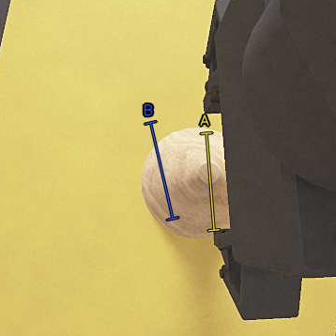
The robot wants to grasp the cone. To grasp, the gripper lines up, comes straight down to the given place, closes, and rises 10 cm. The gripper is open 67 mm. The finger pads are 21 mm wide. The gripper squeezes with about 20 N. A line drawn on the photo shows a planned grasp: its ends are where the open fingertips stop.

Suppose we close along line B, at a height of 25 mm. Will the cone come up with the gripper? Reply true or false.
false
